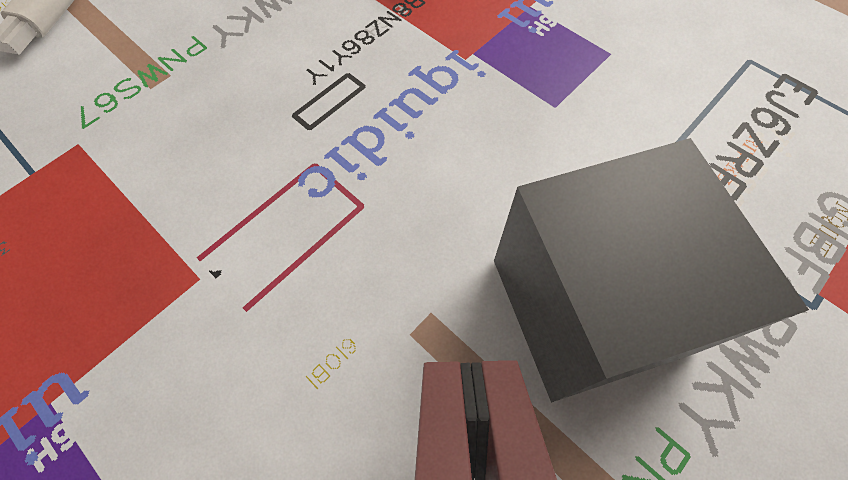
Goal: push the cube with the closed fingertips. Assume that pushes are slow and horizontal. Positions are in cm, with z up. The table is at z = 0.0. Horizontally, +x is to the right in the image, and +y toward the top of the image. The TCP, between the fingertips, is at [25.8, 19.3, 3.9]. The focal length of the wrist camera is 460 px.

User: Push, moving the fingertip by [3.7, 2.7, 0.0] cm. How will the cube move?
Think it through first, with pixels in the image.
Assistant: The push goes from [469, 393] to [596, 293].
In the image, it goes mostly right.
The center of mass is at [615, 279]. Projected to the push's height, it's at [631, 265].
The push's line passes through the center of mass.
Pushing right, through the center of mass, slides it with almost no turn.
Answer: It slides along with almost no turn.

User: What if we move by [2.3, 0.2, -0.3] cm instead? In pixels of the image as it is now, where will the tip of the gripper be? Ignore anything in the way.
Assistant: [556, 388]

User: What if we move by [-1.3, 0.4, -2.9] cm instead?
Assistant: [421, 390]

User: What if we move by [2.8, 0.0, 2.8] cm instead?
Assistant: [620, 376]

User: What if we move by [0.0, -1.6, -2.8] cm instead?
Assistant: [464, 459]

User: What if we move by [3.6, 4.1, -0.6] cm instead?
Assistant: [579, 253]
